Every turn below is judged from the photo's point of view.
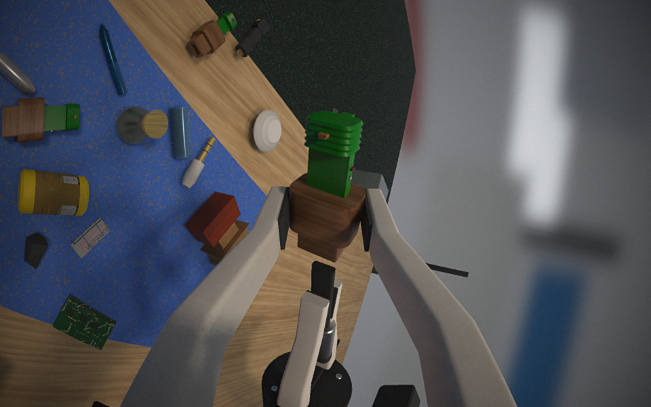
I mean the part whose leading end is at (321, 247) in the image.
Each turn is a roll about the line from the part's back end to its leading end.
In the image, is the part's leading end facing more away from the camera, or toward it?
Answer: away
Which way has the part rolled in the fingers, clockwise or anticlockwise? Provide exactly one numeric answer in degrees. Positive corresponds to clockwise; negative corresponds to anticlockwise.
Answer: 26
